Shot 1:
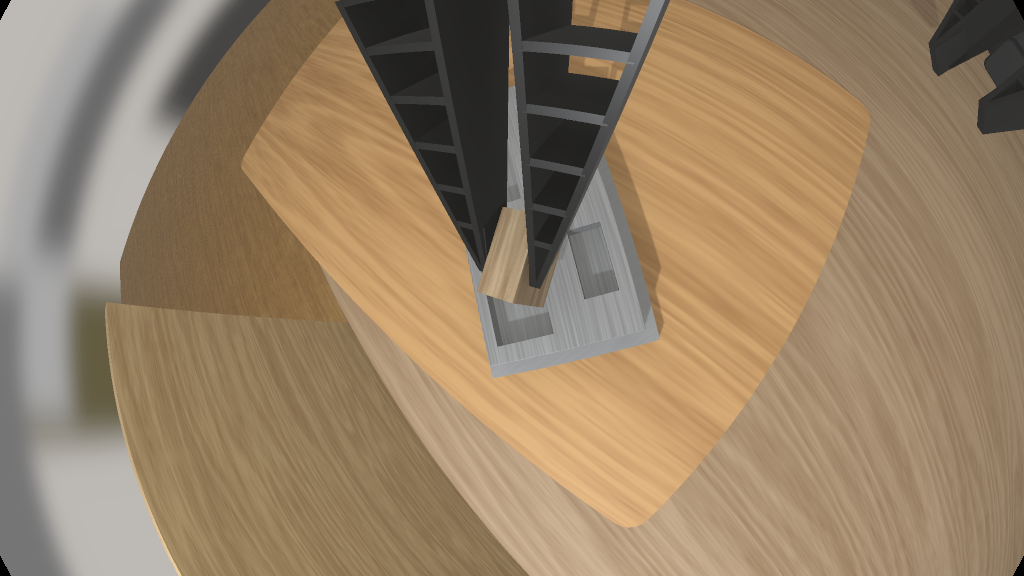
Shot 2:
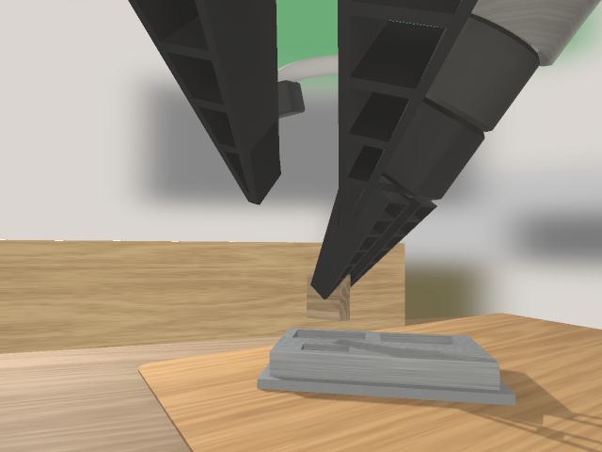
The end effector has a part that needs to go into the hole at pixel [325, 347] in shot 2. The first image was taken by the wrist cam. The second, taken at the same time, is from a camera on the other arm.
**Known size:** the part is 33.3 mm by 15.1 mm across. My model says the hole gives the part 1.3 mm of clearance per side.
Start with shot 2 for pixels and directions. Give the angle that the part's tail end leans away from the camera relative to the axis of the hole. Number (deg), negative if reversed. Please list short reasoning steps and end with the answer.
If it were straight, the part would be seen about 79° from end-on
It's seen about 85° from end-on
Its tail end leans 85 - 79 = 6° further from the camera, so its leading end points nearer to the camera
Answer: 6
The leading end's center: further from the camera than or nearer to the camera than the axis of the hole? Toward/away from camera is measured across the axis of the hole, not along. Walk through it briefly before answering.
Leading end at [327, 318], hole at [325, 347]
Gap along the axis ≈ 17.2 mm
Pushed straight in, it lands at [327, 339]
Its miss has a component of 7.8 px further from the camera
Scale that way ≈ 0.32 px/mm
Offset = 7.8 / 0.32 = 24.4 mm
Answer: Further
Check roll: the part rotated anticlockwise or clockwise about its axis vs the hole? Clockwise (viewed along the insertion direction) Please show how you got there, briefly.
Across its leading end, its midline runs from [311, 317] to [344, 320]
Matched to the hole, that would run from [307, 318] to [347, 319]
So it's rolled about 31° clockwise
Answer: Clockwise
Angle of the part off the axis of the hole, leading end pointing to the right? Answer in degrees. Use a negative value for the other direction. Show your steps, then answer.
Leading end at [327, 318]
10 mm back along its center line: [327, 306]
If it were straight, that would be at [327, 306]
The difference has a component of 0.2 px to the right
At about 1.21 px/mm, that's 0.2 / 1.21 = 0.2 mm
Its tail end leans asin(0.2 / 10) = 1° that way, so its leading end points to the left
Answer: -1
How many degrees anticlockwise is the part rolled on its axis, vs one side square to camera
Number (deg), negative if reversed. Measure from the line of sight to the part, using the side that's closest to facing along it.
-36
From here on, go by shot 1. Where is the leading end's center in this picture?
[538, 268]
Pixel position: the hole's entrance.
[592, 259]
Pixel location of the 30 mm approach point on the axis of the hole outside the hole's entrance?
[587, 246]
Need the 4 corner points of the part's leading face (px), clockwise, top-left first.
[534, 229], [564, 237], [543, 307], [513, 298]
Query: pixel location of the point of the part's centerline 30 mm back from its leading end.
[514, 256]
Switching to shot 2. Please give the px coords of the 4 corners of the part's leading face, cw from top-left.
[306, 317], [317, 316], [349, 320], [339, 321]
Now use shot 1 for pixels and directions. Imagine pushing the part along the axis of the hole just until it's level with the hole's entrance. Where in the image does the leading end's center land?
[546, 273]
